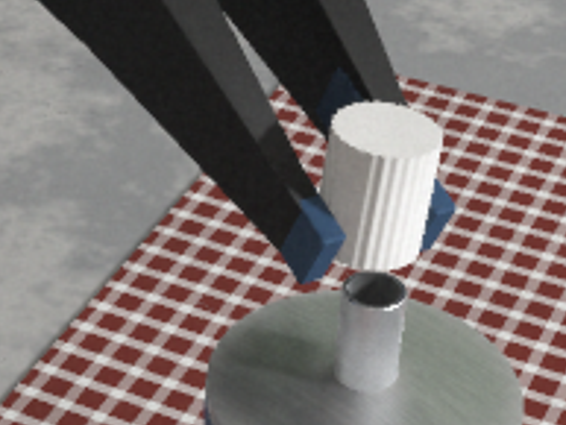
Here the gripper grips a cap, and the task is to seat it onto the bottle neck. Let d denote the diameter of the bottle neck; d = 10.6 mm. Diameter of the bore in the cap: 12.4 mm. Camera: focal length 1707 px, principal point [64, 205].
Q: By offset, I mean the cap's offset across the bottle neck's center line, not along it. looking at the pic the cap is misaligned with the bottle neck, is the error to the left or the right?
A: to the left

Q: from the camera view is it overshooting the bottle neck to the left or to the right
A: to the left

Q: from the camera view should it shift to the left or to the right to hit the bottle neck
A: to the right

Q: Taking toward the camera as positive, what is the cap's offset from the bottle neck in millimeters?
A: -2.4 mm

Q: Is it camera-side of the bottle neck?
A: No.

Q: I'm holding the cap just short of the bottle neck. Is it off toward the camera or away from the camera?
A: It's off away from the camera.

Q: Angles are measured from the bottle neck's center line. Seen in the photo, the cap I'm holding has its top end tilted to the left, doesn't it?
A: No
